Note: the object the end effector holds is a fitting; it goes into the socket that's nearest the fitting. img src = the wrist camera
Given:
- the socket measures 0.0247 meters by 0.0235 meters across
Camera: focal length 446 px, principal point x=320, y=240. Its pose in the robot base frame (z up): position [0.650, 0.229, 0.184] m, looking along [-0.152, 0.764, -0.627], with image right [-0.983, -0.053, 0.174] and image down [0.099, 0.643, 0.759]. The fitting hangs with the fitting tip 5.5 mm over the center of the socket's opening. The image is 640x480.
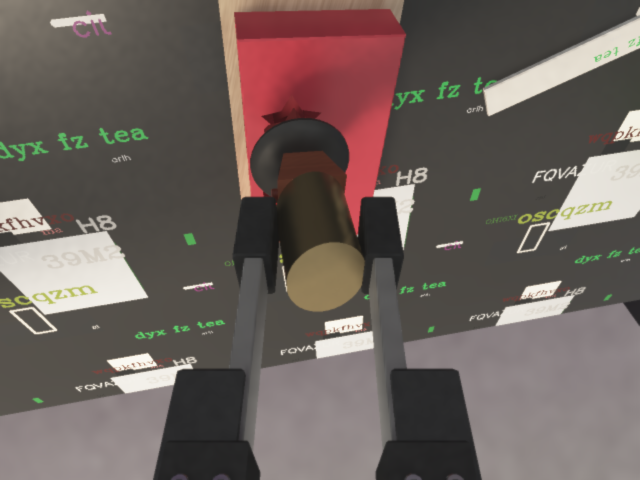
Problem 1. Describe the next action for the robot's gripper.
It's lined up and straight, so guide it straight in.
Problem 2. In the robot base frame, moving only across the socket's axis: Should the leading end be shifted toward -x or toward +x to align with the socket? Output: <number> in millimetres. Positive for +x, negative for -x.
0
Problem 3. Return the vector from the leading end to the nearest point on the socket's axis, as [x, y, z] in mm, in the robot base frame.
[0.0, 0.0, 0.0]
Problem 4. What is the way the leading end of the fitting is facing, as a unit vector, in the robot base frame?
[0.00, 0.00, -1.00]
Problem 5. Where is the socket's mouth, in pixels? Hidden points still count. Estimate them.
x=291, y=122
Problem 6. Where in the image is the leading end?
x=293, y=130
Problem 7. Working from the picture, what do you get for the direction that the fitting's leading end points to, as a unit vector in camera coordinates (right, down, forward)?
[-0.17, -0.76, 0.63]
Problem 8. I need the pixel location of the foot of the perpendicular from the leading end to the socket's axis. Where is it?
x=293, y=130
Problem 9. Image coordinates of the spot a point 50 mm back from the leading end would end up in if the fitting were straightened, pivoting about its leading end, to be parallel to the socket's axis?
x=313, y=221
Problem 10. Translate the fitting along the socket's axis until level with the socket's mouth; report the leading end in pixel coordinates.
x=291, y=122
